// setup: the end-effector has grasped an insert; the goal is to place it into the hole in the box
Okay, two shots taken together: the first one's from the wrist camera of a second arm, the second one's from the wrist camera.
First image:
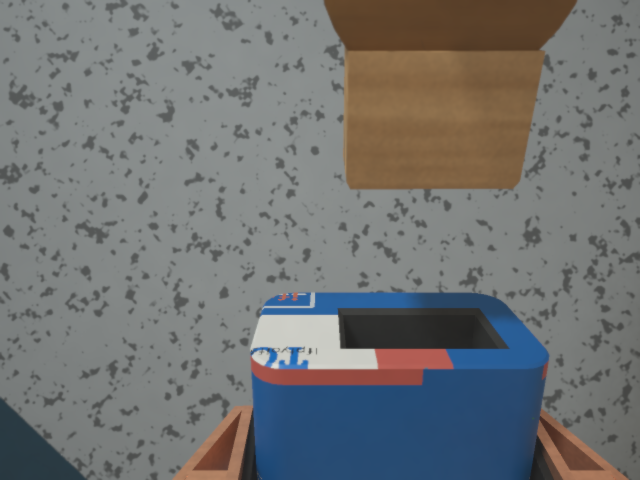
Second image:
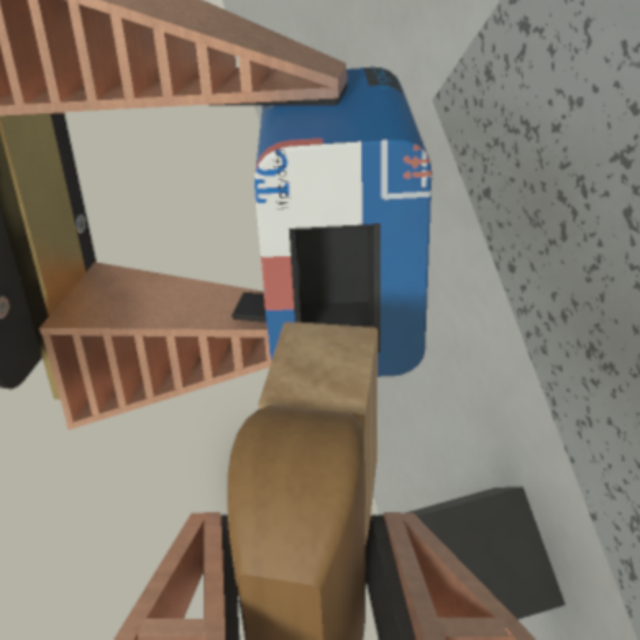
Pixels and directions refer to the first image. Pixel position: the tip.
(423, 175)
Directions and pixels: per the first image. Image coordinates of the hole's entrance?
(416, 326)
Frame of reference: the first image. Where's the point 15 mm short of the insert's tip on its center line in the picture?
(433, 72)
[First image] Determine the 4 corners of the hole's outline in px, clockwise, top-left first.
(343, 310), (475, 310), (501, 345), (346, 345)
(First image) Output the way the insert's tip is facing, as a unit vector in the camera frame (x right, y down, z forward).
[0.00, 0.89, 0.45]
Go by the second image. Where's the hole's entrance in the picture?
(336, 292)
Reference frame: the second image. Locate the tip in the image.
(333, 389)
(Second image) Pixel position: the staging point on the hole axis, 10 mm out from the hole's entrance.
(339, 326)
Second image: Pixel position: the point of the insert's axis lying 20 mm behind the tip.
(312, 493)
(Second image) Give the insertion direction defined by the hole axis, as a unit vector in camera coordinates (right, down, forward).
[0.10, -0.51, 0.85]
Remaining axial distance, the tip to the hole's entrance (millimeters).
26.6 mm
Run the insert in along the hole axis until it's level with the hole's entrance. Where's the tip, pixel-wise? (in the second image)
(326, 289)
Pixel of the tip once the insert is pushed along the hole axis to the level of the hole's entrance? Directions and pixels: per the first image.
(413, 331)
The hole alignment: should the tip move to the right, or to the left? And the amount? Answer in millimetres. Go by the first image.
Right, 0.3 mm
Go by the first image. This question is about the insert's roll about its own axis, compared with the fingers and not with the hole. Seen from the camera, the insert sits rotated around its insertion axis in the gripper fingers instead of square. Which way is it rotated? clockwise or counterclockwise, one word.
counterclockwise
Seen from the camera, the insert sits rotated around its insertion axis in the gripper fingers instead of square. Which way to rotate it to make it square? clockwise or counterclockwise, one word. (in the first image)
clockwise
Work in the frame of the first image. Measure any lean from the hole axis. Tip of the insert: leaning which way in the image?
Left
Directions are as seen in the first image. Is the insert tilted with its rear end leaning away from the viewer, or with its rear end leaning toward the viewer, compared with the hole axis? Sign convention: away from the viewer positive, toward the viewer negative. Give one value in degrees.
-10
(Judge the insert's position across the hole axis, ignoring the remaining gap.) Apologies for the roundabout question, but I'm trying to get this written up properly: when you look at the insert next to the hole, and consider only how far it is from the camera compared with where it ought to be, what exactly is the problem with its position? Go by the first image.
It's too close to the camera
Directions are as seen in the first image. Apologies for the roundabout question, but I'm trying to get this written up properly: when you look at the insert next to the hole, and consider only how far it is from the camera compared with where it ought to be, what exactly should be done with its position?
Move it farther from the camera
